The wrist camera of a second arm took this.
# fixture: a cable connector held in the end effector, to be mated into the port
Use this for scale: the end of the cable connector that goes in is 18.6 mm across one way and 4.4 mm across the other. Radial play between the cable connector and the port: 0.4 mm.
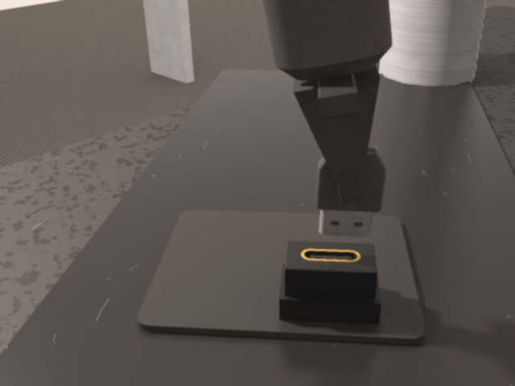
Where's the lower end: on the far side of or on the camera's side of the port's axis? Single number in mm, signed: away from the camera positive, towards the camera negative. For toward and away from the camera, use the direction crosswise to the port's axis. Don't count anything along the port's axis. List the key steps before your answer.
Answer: Lower end at (344, 233), port at (330, 255)
Gap along the axis ≈ 8.8 mm
Pushed straight in, it lands at (343, 253)
Its miss has a component of 2.6 px away from the camera
Scale that way ≈ 1.56 px/mm
Offset = 2.6 / 1.56 = 1.7 mm
Answer: +1.7
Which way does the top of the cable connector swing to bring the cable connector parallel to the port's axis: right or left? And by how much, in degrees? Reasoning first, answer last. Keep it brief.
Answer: Lower end at (344, 233)
10 mm back along its center line: (347, 209)
If it were straight, that would be at (346, 209)
The difference has a component of 1.0 px right
At about 2.89 px/mm, that's 1.0 / 2.89 = 0.3 mm
Its top leans asin(0.3 / 10) = 2° that way, so its lower end points left
Answer: 2 degrees left
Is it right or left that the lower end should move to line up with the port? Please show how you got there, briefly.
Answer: Lower end at (344, 233), port at (330, 255)
Gap along the axis ≈ 8.8 mm
Pushed straight in, it lands at (343, 253)
Its miss has a component of 13.1 px right
Scale that way ≈ 2.77 px/mm
Offset = 13.1 / 2.77 = 4.7 mm
Answer: left
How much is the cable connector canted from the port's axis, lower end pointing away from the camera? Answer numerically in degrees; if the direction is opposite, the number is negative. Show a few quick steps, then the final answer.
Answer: Lower end at (344, 233)
10 mm back along its center line: (347, 209)
If it were straight, that would be at (346, 209)
The difference has a component of 0.0 px away from the camera
At about 1.43 px/mm, that's 0.0 / 1.43 = 0.0 mm
Its top leans asin(0.0 / 10) = 0° that way
Answer: 0
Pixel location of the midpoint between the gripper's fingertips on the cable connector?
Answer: (349, 184)
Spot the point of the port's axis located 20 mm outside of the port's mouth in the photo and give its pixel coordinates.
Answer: (332, 207)
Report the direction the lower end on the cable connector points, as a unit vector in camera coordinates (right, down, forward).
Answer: [-0.01, 0.88, 0.48]
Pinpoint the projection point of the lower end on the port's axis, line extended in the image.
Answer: (331, 235)
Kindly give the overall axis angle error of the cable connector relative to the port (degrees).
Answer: 2
